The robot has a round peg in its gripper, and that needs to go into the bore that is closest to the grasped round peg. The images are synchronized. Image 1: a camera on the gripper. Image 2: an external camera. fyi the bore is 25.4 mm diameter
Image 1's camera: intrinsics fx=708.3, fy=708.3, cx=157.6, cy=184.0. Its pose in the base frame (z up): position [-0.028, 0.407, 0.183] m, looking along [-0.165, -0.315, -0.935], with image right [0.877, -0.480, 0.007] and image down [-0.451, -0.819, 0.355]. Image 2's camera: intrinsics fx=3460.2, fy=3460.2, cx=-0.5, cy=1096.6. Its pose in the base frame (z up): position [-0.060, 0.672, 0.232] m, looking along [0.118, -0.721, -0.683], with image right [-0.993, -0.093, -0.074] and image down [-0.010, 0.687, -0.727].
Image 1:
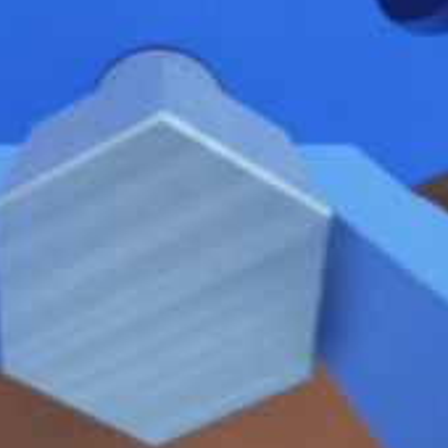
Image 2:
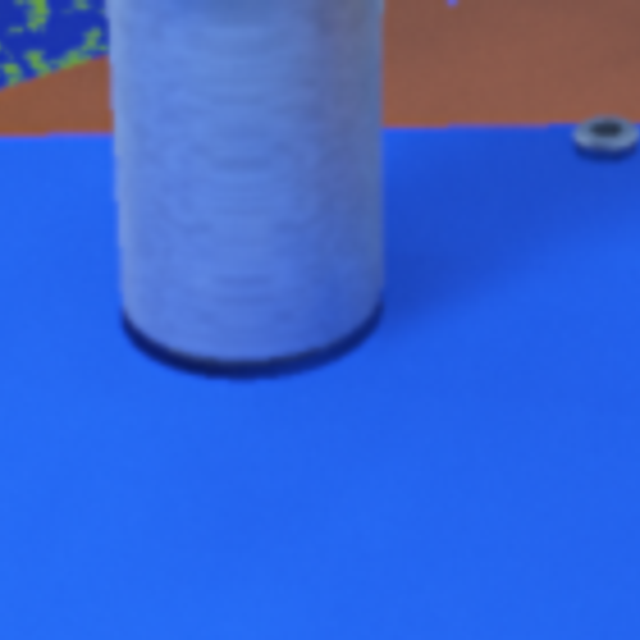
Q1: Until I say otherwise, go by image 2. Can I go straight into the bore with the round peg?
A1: Yes. It's lined up and straight, so slide it straight in.
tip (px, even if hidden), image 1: [158, 114]
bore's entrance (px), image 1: [158, 114]
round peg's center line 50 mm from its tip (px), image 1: [158, 226]
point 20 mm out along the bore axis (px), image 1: [159, 148]
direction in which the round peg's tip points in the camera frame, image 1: [0.00, -0.36, 0.93]
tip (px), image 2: [251, 308]
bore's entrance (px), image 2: [251, 310]
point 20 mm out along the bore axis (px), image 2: [246, 120]
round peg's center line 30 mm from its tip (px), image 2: [245, 16]
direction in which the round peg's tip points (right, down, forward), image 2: [0.07, 0.72, 0.69]
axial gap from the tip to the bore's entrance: 0.2 mm
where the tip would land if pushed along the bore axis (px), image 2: [251, 310]
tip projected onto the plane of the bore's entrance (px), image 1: [158, 114]
